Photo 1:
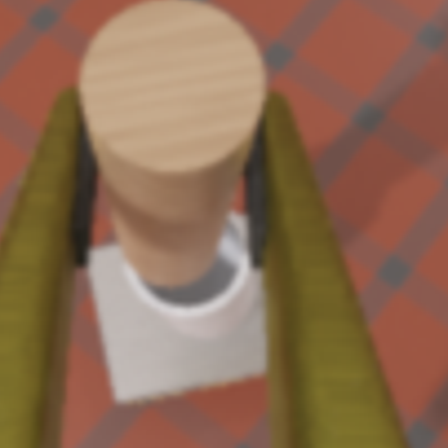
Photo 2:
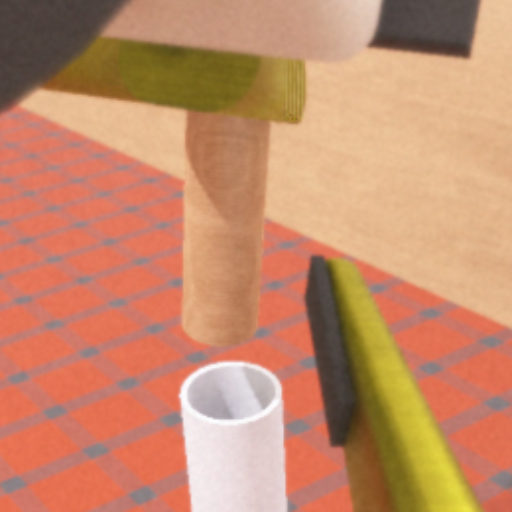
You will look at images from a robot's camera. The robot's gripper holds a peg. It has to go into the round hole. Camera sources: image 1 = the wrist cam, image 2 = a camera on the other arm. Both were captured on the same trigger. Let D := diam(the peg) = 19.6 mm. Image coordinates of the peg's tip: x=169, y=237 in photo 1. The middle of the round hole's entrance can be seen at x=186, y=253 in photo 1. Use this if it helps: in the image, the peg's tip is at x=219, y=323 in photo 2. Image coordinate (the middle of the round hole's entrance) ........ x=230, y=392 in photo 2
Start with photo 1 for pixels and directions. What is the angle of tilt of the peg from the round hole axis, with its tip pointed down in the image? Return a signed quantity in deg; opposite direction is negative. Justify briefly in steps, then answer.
Tip at x=169, y=237
50 mm back along its center line: x=170, y=177
If it were straight, that would be at x=137, y=178
The difference has a component of 1.4 px up in the image
At about 6.58 px/mm, that's 1.4 / 6.58 = 0.2 mm
Its back end leans asin(0.2 / 50) = 0° that way
=> 0

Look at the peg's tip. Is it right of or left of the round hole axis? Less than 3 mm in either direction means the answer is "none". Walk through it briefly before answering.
Tip at x=169, y=237, round hole at x=186, y=253
Gap along the axis ≈ 22.2 mm
Pushed straight in, it lands at x=179, y=254
Its miss has a component of 7.2 px left
Scale that way ≈ 4.64 px/mm
Offset = 7.2 / 4.64 = 1.6 mm
=> none

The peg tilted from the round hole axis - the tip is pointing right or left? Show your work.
Tip at x=169, y=237
50 mm back along its center line: x=170, y=177
If it were straight, that would be at x=137, y=178
The difference has a component of 33.3 px right
At about 6.8 px/mm, that's 33.3 / 6.8 = 4.9 mm
Its back end leans asin(4.9 / 50) = 6° that way, so its tip points left
=> Left
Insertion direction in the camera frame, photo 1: [0.08, 0.30, 0.95]
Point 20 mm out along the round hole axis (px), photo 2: x=226, y=330
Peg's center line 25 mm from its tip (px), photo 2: x=223, y=240
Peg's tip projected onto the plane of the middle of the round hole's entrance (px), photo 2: x=224, y=391

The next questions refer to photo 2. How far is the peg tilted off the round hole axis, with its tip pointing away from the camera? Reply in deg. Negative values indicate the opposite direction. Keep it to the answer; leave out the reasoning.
1
